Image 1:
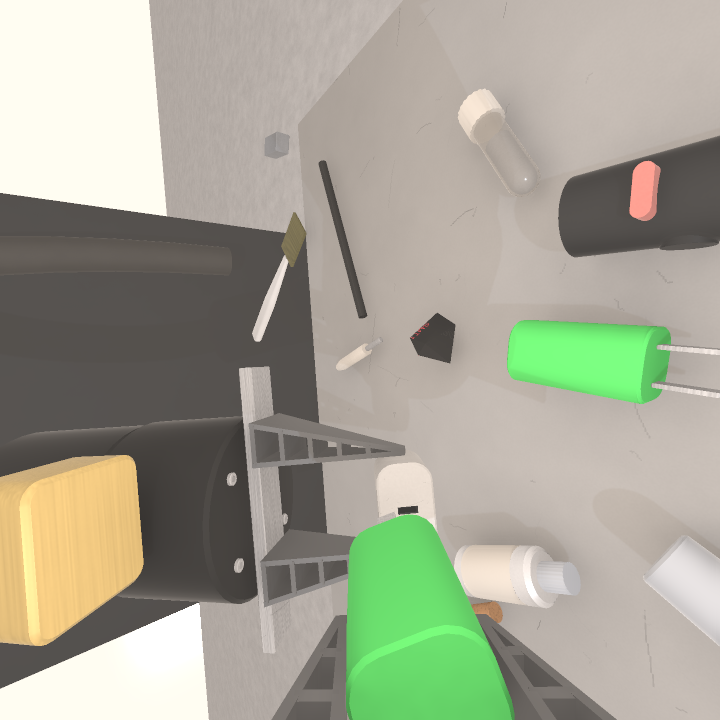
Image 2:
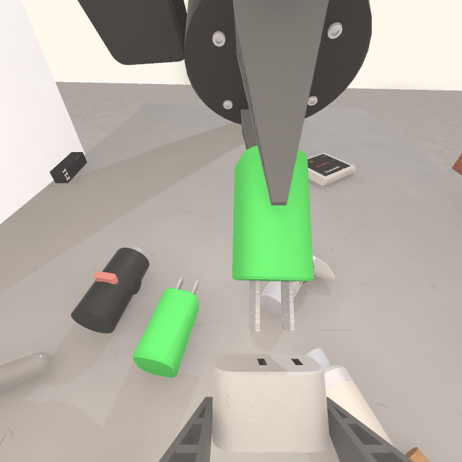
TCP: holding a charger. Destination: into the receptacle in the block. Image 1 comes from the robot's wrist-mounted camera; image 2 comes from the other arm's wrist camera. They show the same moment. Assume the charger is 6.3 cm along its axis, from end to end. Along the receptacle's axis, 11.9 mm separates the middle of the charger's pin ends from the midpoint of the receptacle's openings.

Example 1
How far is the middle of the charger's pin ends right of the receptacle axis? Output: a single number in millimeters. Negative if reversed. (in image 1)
-6
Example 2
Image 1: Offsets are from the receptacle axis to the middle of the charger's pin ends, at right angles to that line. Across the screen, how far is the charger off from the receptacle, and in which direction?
6 mm to the left
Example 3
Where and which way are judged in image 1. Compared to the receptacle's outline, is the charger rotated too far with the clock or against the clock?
against
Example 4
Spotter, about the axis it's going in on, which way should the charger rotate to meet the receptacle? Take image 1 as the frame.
Clockwise
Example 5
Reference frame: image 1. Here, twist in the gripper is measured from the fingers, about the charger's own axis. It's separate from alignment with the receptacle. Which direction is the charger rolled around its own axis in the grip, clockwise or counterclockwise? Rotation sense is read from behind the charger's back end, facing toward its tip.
counterclockwise
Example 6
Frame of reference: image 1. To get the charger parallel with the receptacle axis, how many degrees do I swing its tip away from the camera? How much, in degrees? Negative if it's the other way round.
1
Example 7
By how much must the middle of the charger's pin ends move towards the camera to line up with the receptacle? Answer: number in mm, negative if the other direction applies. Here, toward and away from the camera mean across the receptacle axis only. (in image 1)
-5
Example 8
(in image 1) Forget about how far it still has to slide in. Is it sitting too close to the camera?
Yes
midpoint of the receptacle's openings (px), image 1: (409, 527)
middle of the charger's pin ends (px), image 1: (392, 533)
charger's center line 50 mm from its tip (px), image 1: (417, 649)
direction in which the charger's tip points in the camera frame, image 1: [-0.01, -0.01, 1.00]
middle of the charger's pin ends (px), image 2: (271, 330)
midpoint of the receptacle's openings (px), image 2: (279, 361)
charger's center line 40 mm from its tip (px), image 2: (269, 218)
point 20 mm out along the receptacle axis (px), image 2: (276, 304)
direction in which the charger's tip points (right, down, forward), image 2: [-0.02, 0.97, -0.23]
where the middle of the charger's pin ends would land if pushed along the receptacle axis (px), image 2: (272, 368)
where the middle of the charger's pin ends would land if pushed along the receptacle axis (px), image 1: (389, 519)
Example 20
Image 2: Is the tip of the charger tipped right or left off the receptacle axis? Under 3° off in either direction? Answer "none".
none
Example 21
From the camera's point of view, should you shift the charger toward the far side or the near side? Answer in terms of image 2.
The far side
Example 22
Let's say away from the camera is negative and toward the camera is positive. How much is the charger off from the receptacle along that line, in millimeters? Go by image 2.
+8 mm
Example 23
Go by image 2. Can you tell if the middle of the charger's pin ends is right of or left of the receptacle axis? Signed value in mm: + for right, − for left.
-2
